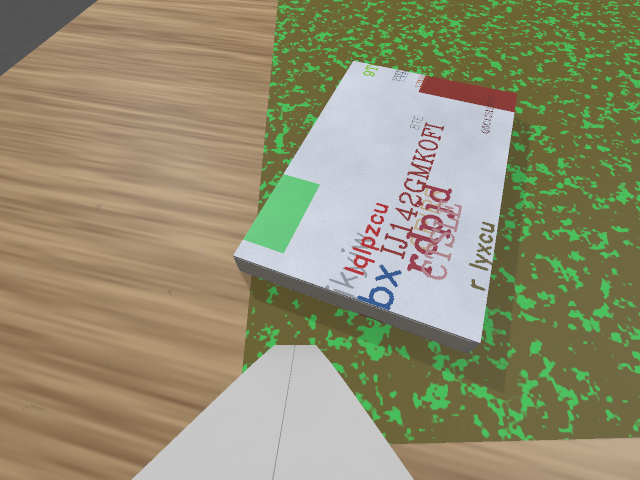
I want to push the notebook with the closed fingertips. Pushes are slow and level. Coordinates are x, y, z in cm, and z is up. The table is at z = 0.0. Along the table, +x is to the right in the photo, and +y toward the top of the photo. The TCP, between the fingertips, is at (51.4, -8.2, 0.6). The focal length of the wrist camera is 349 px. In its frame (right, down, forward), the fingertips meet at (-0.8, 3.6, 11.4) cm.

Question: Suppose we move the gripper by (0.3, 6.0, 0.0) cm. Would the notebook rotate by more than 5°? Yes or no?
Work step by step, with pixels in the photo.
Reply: The push goes from (295, 351) to (309, 207).
In the photo, it goes mostly up.
The center of mass is at (396, 170).
The push's line passes left of the center of mass.
Pushing up, left of the center of mass, turns it clockwise.
Answer: Yes

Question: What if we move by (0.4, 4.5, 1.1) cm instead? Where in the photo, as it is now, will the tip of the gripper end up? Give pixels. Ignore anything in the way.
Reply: (309, 219)

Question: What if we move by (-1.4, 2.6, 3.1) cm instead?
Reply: (243, 230)
